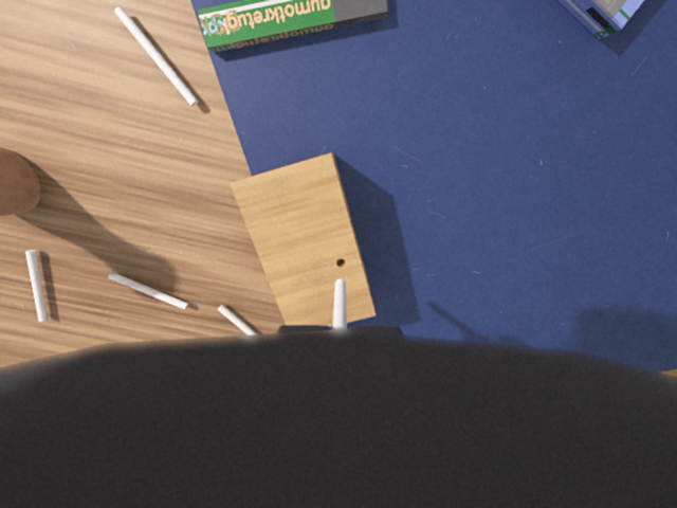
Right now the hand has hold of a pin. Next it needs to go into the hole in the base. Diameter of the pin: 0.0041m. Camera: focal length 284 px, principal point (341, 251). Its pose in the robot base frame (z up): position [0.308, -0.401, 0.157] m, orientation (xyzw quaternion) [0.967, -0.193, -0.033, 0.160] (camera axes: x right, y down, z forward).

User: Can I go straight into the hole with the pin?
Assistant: Yes. It's lined up and straight, so push it straight in.
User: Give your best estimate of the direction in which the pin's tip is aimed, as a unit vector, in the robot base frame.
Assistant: [0.01, 0.01, -1.00]
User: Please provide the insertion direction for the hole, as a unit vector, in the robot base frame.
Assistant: [0.00, 0.00, -1.00]
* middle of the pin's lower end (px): (340, 283)
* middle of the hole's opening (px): (340, 262)
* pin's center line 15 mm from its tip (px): (340, 303)
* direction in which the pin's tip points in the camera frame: [0.00, -0.33, 0.94]
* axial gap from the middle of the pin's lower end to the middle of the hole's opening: 22.2 mm
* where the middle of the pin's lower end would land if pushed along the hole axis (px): (340, 263)
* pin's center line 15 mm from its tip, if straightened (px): (340, 302)
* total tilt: 0 degrees
